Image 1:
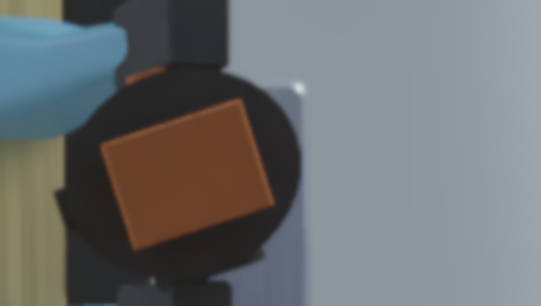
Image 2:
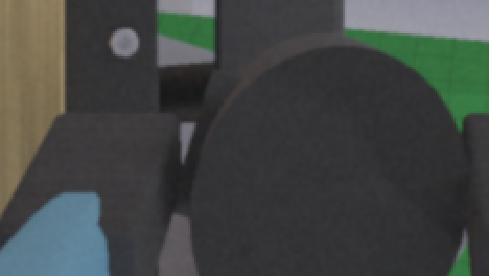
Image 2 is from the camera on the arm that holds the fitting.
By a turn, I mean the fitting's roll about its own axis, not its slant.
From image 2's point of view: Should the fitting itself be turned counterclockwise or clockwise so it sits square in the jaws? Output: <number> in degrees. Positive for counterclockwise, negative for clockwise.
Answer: +17

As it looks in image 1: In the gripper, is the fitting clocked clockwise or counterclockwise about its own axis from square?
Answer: Counterclockwise
